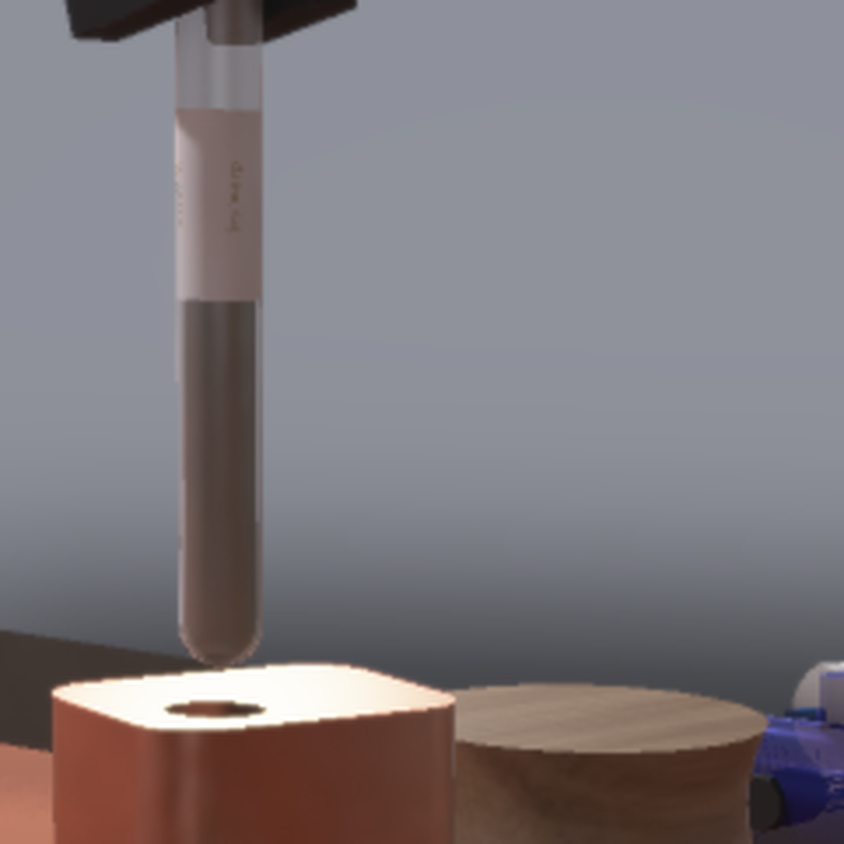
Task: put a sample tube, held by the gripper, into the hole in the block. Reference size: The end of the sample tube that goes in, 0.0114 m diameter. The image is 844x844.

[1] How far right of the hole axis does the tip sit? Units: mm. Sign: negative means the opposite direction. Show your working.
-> Tip at [221, 665], hole at [215, 709]
Gap along the axis ≈ 6.4 mm
Pushed straight in, it lands at [221, 711]
Its miss has a component of 5.7 px right
Scale that way ≈ 7.27 px/mm
Offset = 5.7 / 7.27 = 0.8 mm
So: 0.8
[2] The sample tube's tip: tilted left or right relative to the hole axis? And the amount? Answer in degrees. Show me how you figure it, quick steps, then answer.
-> Tip at [221, 665]
50 mm back along its center line: [219, 299]
If it were straight, that would be at [223, 299]
The difference has a component of 3.9 px left
At about 7.45 px/mm, that's 3.9 / 7.45 = 0.5 mm
Its back end leans asin(0.5 / 50) = 1° that way, so its tip points right
So: right, 1°
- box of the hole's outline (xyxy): [163, 700, 267, 718]
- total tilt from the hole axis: 1°
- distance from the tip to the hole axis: 1.5 mm
